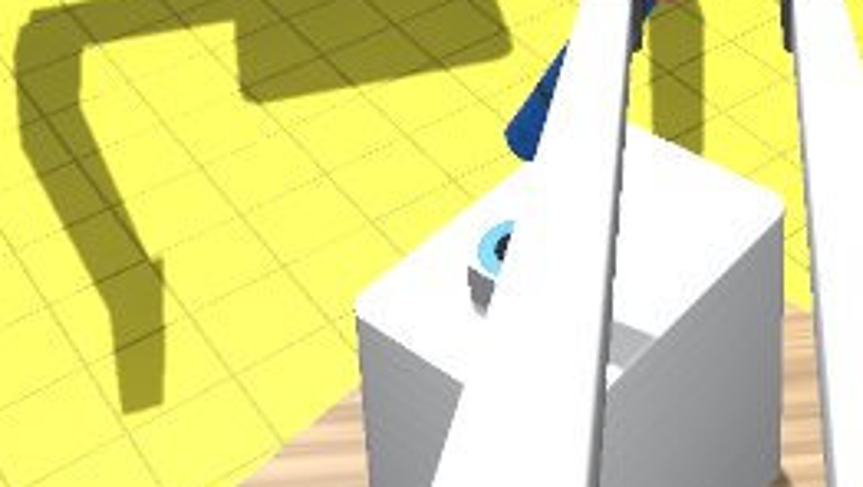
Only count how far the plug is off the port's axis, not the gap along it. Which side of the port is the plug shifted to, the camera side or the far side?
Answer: The far side, 3 mm.
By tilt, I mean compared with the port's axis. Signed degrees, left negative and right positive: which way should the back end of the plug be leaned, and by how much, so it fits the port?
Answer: -33°
